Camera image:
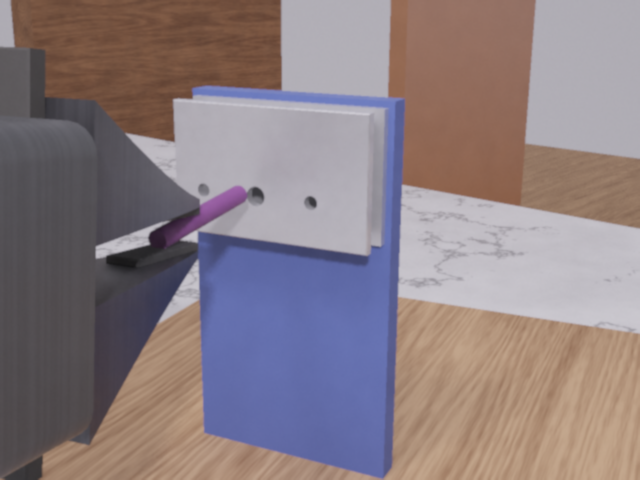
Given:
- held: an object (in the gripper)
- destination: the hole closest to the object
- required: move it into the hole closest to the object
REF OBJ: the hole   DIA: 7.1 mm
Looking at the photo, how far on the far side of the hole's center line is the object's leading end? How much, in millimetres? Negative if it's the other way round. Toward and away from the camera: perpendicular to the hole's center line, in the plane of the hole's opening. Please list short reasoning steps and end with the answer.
Tip at (239, 194), hole at (255, 196)
Gap along the axis ≈ 11.4 mm
Pushed straight in, it lands at (255, 187)
Its miss has a component of 3.4 px towards the camera
Scale that way ≈ 2.42 px/mm
Offset = 3.4 / 2.42 = 1.4 mm
Final answer: -1.4
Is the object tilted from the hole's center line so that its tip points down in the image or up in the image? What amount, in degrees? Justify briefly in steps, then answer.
Tip at (239, 194)
30 mm back along its center line: (190, 222)
If it were straight, that would be at (189, 214)
The difference has a component of 7.7 px down in the image
At about 3.25 px/mm, that's 7.7 / 3.25 = 2.4 mm
Its rear end leans asin(2.4 / 30) = 5° that way, so its tip points up in the image
Final answer: Up, 5 degrees
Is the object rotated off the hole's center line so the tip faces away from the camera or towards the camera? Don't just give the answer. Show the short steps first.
Tip at (239, 194)
30 mm back along its center line: (190, 222)
If it were straight, that would be at (189, 214)
The difference has a component of 2.6 px away from the camera
At about 2.61 px/mm, that's 2.6 / 2.61 = 1.0 mm
Its rear end leans asin(1.0 / 30) = 2° that way, so its tip points towards the camera
Final answer: Towards
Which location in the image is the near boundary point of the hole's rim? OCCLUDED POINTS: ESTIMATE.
(263, 193)
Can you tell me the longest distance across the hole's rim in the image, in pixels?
20 px
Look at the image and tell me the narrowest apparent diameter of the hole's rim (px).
17 px
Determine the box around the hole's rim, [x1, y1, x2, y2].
[246, 186, 264, 206]
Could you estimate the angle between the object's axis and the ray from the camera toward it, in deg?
35 degrees
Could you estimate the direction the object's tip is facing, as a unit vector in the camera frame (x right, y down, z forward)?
[0.43, -0.33, 0.84]
